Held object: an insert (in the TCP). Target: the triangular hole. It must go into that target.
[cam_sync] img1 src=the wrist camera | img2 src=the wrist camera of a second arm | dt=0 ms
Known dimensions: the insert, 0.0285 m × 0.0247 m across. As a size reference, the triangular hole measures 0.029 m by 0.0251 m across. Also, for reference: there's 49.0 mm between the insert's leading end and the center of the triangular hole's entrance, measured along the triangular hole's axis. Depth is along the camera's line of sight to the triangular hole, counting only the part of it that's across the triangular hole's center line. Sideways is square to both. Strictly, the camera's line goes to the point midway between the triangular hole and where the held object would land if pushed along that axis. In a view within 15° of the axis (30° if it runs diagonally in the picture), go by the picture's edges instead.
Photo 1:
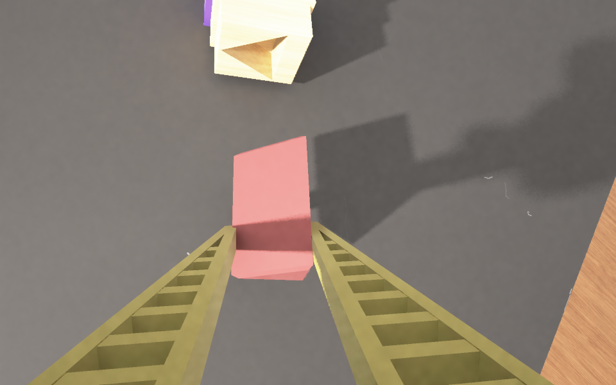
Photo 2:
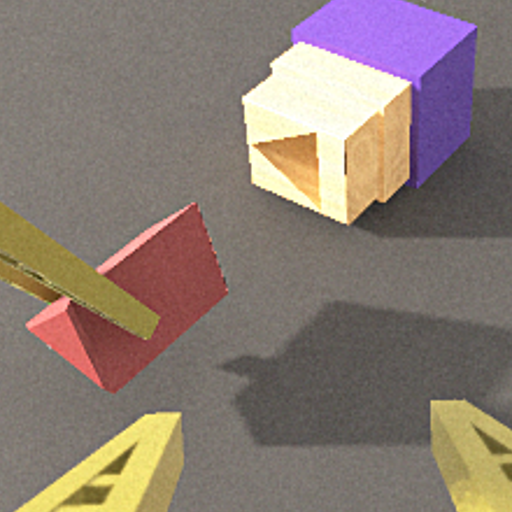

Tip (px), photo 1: x=280, y=152
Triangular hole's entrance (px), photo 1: x=260, y=56
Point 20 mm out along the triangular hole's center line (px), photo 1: x=262, y=96
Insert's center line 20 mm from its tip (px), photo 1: x=281, y=205
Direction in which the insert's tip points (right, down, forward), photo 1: [-0.05, -0.94, 0.35]
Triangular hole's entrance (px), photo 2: x=295, y=163
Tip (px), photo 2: x=193, y=240
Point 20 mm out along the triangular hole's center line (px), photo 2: x=253, y=199
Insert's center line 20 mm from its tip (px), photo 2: x=138, y=284
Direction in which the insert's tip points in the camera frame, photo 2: [0.55, -0.59, 0.59]
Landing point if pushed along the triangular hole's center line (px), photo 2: x=305, y=143
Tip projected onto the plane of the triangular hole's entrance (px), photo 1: x=274, y=43

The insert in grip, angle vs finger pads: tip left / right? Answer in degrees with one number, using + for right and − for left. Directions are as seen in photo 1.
1

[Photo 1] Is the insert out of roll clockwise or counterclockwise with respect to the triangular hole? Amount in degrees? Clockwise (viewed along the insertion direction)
13° counterclockwise

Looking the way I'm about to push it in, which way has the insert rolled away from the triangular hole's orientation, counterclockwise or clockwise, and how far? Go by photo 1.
Counterclockwise, 13°.

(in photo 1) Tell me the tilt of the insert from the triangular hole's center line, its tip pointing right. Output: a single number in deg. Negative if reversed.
1

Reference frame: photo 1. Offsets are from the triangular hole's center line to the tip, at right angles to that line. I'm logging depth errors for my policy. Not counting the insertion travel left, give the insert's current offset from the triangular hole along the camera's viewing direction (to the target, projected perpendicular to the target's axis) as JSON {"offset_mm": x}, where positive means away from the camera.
{"offset_mm": -7}

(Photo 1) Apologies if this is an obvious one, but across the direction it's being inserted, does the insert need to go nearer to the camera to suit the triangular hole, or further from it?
further

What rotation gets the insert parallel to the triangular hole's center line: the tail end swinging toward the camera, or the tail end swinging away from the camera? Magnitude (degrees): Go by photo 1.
1° away

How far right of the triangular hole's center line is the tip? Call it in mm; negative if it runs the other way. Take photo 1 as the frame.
6

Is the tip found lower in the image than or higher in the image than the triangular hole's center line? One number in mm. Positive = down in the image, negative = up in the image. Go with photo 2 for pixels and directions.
-2

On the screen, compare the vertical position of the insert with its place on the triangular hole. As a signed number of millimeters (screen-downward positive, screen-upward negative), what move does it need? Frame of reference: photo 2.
+2 mm
